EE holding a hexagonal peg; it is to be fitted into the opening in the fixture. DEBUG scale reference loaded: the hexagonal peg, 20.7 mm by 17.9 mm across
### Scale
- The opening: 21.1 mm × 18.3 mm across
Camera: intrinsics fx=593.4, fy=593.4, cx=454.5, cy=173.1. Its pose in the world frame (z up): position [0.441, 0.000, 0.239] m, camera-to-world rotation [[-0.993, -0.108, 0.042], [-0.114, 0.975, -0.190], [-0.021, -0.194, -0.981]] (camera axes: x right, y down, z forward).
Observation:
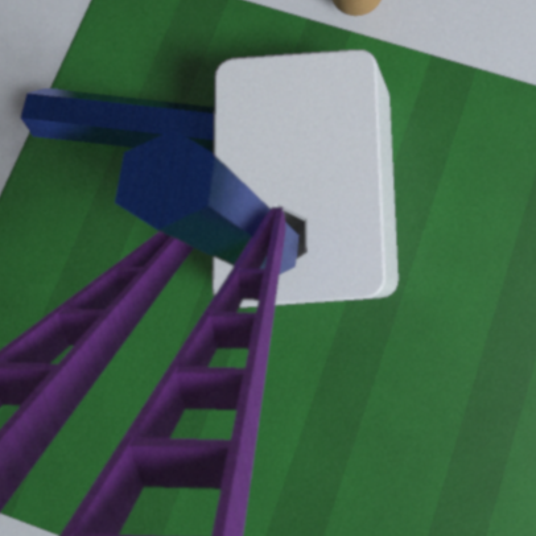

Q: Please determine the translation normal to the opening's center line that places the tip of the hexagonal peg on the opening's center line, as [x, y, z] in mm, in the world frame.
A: [0.5, -4.8, 0.0]

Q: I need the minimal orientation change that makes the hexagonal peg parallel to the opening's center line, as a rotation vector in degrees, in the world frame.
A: [-6, 3, 0]

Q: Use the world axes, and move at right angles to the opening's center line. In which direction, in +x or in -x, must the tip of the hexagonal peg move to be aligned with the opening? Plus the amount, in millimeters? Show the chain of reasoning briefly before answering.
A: Move down in the image ≈ -4.7 mm, along [0.12, 0.99, 0.00]
Move away from the camera ≈ 1.1 mm, along [0.99, -0.12, 0.00]
x: -4.7 × 0.12 + 1.1 × 0.99 = 0.5 mm
Answer: 0.5 mm +x

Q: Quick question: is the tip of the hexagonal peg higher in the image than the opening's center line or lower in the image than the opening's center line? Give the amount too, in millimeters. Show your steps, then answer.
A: Leading end at (269, 250), opening at (277, 237)
Gap along the axis ≈ 6.9 mm
Pushed straight in, it lands at (276, 251)
Its miss has a component of 14.2 px down in the image
Scale that way ≈ 2.99 px/mm
Offset = 14.2 / 2.99 = 4.7 mm
Answer: 4.7 mm lower

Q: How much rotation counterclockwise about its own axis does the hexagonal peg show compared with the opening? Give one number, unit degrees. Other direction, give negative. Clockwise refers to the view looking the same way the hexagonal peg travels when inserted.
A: -5

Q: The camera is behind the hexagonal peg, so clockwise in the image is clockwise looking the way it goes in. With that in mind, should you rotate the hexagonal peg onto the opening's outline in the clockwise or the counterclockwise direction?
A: Rotate it in the counterclockwise direction.

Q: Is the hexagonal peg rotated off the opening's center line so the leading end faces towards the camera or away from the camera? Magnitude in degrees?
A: 2° away

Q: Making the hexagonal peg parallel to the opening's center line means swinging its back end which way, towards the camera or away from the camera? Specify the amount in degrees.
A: 2° away

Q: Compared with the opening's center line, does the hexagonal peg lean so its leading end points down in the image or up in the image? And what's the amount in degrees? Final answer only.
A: 7° down

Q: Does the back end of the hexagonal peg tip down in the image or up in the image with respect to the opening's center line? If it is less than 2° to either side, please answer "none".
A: up
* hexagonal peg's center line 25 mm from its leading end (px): (248, 235)
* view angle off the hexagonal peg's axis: 17°
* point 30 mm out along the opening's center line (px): (245, 228)
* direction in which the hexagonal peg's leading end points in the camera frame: [-0.05, 0.30, 0.95]
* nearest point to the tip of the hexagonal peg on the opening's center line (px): (270, 235)
